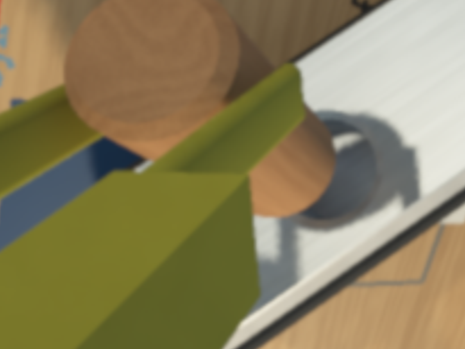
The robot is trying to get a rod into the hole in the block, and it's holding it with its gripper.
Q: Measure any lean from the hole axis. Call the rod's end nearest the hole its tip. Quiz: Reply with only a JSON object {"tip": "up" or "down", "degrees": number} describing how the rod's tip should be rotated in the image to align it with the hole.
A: {"tip": "up", "degrees": 8}
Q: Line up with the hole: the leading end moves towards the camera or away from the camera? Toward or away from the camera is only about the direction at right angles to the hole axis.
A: Towards
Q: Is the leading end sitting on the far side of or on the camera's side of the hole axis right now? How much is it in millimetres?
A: 1.5 mm to the far side
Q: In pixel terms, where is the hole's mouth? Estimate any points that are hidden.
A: (323, 168)
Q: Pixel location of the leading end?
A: (280, 163)
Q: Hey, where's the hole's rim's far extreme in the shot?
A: (276, 153)
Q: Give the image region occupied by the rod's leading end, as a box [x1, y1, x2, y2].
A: [232, 118, 327, 209]
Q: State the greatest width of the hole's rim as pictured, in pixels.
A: 105
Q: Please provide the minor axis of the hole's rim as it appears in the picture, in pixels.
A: 98
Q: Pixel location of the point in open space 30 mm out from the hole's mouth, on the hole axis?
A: (280, 153)
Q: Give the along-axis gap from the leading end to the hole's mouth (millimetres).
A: 23.8
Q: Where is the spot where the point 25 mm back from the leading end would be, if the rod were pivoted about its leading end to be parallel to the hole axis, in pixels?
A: (232, 148)
